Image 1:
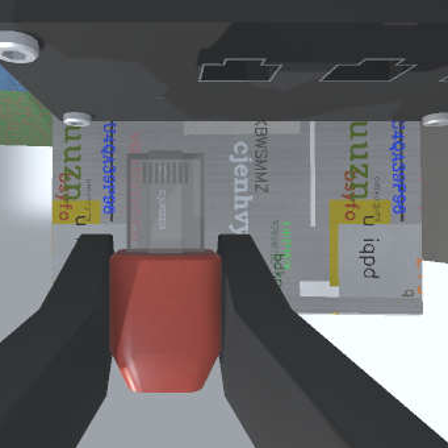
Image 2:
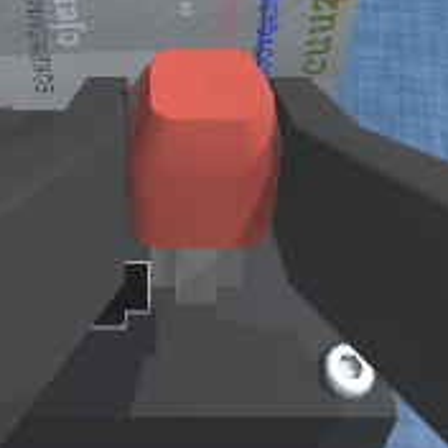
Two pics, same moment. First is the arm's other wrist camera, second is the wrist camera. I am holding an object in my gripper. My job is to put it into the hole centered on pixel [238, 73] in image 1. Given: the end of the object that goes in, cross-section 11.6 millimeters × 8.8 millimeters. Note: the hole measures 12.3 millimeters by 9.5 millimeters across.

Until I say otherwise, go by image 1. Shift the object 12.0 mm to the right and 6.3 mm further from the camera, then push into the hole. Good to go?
Yes. It's already straight, so go ahead.
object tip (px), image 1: [165, 156]
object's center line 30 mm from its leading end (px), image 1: [165, 347]
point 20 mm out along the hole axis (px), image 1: [238, 189]
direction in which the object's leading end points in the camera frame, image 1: [0.00, -1.00, 0.02]
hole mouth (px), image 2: [106, 286]
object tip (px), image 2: [194, 263]
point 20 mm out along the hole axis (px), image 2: [100, 208]
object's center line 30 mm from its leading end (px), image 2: [202, 112]
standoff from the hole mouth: 15.1 mm
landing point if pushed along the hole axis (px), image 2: [190, 320]
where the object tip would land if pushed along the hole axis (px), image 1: [165, 61]
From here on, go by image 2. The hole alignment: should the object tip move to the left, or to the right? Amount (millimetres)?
left, 12.4 mm
